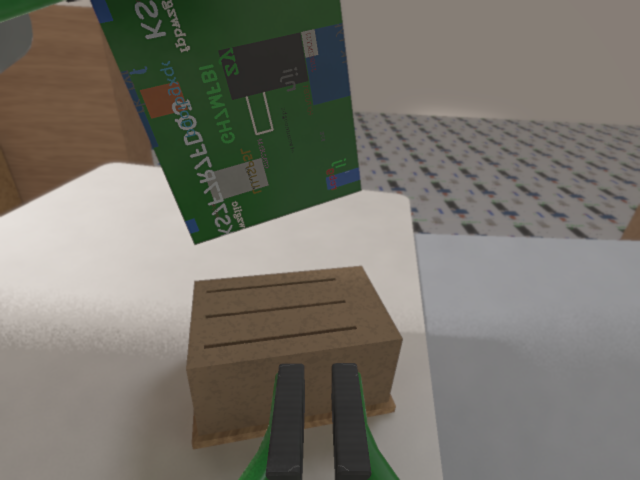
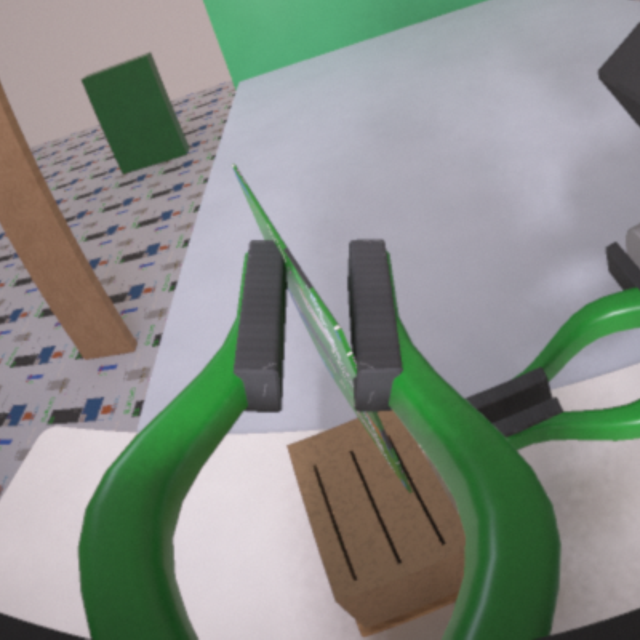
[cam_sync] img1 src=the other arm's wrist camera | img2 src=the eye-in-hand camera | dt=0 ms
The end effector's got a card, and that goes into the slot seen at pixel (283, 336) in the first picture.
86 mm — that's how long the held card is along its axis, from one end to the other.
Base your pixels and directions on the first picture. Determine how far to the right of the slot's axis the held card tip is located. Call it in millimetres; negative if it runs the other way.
-0.7
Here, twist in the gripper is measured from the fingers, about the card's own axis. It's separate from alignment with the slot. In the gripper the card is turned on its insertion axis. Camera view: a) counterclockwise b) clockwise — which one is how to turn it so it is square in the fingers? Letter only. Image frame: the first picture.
b
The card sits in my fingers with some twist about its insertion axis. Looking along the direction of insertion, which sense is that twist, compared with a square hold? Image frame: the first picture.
Counterclockwise
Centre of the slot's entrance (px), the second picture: [413, 486]
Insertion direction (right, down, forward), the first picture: [-0.05, 0.86, 0.51]
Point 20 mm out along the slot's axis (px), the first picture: [284, 292]
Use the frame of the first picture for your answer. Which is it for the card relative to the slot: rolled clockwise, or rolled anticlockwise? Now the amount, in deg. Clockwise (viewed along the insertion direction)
Anticlockwise, 7°
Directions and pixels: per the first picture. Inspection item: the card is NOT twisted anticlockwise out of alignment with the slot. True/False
False
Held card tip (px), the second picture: [364, 424]
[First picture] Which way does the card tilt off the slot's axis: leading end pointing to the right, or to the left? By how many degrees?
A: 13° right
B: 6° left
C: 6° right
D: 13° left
A
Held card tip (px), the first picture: [281, 216]
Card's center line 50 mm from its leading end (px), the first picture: [235, 33]
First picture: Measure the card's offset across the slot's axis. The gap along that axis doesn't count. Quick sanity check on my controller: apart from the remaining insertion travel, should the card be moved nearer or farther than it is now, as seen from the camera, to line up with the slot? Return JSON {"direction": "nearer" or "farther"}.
{"direction": "nearer"}
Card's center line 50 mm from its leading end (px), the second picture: [322, 337]
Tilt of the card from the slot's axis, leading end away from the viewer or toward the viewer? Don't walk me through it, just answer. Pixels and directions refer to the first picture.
Away
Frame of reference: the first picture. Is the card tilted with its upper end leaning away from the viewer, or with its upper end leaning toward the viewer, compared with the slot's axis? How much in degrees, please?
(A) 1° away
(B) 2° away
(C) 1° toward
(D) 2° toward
D
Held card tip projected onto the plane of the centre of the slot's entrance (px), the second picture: [398, 492]
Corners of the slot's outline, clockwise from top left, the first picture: [206, 344], [353, 326], [354, 328], [206, 348]
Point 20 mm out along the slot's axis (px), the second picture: [400, 459]
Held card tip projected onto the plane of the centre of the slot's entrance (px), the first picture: [281, 325]
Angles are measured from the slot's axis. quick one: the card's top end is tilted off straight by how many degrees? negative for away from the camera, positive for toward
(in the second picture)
+13°
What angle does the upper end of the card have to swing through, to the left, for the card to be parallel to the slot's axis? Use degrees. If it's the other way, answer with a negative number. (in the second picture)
0
